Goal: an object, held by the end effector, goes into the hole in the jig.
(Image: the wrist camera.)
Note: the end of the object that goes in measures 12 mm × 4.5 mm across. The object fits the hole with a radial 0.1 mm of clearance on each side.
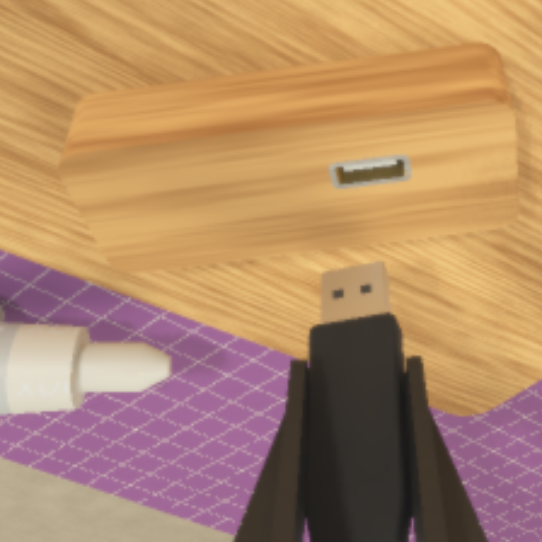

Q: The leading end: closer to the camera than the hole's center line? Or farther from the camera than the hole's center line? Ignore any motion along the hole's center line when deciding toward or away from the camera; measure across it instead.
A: farther
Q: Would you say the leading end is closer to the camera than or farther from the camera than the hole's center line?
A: farther
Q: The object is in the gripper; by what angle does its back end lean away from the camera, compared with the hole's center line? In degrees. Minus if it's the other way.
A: 0.1
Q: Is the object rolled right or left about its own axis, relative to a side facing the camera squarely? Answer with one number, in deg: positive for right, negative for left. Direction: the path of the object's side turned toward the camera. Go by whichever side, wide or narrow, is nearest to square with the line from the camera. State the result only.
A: -14.9
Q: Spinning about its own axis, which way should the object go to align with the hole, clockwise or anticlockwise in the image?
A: It should go clockwise.
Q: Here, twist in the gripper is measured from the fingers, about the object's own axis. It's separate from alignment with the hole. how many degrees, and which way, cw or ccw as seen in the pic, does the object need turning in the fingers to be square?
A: 14.9° cw
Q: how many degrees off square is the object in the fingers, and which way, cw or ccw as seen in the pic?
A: 14.9° ccw
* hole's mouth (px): (370, 171)
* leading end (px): (355, 272)
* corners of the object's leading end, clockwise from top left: (320, 271), (383, 259), (389, 273), (327, 284)
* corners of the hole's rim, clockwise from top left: (334, 167), (402, 158), (405, 176), (339, 184)
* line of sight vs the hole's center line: 47.7°
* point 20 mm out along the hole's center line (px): (375, 262)
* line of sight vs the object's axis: 54.2°
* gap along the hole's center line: 8.4 mm
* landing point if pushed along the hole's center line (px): (353, 236)
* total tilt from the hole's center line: 0.9°
